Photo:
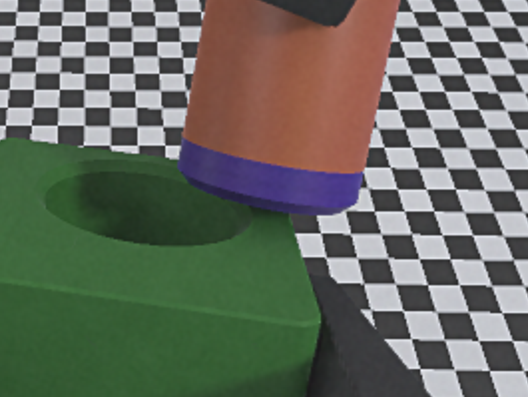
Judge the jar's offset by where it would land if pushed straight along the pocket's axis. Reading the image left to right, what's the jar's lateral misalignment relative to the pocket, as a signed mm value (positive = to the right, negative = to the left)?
+20.5 mm
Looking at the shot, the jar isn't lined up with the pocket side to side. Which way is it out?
Right
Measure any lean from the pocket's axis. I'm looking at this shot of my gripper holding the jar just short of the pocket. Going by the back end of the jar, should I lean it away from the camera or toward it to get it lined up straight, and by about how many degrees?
Toward the camera, 10°
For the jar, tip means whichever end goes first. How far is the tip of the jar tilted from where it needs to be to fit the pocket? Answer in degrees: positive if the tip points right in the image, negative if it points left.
-2°
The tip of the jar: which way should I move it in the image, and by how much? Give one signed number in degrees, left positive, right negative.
-2°
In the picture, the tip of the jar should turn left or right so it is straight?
right
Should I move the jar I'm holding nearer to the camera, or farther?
I should move it nearer.
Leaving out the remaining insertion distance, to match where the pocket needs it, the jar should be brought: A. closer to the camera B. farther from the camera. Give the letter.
A
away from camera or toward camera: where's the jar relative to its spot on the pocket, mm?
away from camera, 5.7 mm
